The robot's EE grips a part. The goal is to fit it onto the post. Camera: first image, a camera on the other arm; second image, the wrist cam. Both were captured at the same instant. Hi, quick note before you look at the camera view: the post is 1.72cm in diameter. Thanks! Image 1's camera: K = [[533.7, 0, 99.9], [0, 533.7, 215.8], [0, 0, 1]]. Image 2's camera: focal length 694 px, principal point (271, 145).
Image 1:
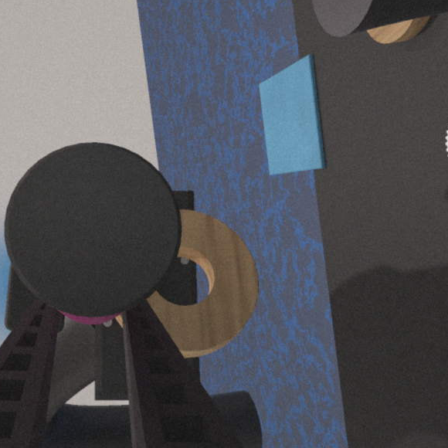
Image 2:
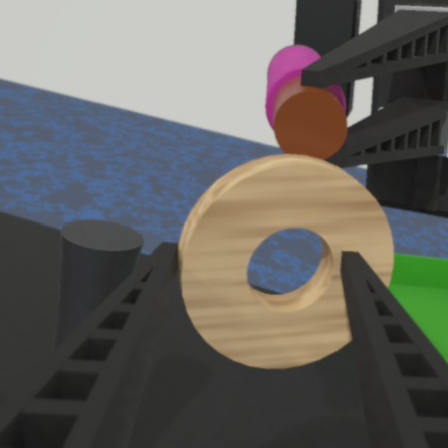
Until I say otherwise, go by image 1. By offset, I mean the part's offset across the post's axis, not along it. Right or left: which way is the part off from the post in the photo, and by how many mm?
Right, 29 mm

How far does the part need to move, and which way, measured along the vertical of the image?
5 mm toward the bottom

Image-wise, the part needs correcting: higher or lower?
Lower

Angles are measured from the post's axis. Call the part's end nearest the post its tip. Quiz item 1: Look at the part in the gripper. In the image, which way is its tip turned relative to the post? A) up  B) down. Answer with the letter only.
A

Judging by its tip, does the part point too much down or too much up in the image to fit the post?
up

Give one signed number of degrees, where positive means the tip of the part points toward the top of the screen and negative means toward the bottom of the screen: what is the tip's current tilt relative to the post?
15
